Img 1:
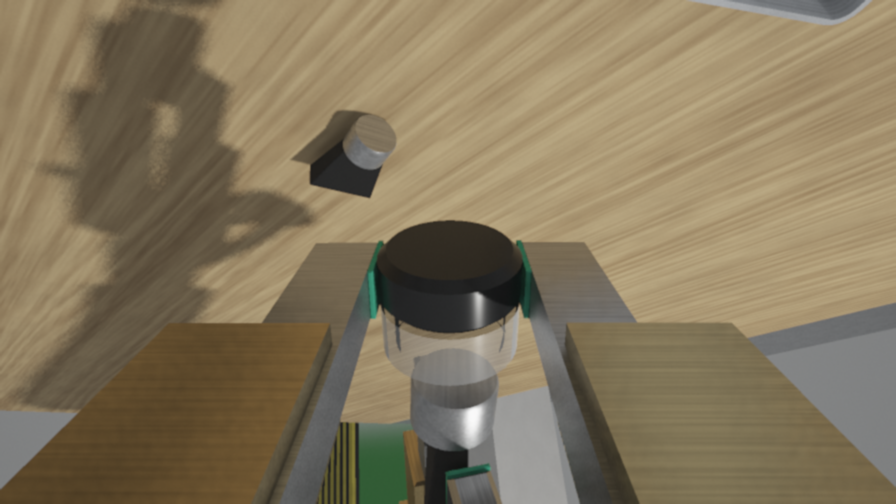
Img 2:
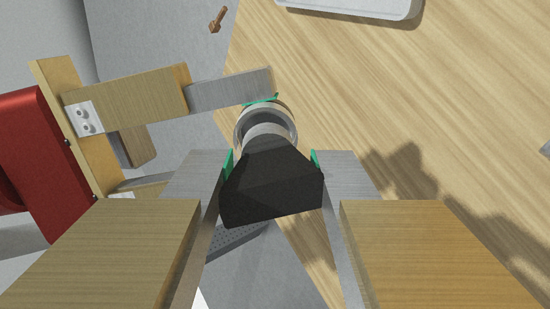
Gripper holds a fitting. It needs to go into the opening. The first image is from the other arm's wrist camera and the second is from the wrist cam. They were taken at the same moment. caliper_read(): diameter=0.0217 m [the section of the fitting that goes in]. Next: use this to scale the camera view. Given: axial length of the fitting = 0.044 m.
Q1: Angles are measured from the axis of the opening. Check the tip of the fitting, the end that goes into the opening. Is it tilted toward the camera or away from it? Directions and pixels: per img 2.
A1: Toward the camera
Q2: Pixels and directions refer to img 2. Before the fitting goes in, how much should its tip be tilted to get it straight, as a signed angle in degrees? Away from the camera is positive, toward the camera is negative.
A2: +2°
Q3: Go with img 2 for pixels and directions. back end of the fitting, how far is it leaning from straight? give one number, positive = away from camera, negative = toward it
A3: +2°
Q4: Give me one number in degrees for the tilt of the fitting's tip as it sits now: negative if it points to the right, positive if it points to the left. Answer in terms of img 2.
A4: +3°
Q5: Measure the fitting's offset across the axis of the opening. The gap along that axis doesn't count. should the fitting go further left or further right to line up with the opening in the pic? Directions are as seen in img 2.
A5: further left
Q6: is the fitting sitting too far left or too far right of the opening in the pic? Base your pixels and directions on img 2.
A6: too far right
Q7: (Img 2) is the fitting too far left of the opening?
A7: no
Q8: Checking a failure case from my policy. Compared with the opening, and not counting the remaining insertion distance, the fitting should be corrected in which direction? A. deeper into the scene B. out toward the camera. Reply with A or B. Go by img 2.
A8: A
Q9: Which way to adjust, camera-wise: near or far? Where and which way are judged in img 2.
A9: Far.
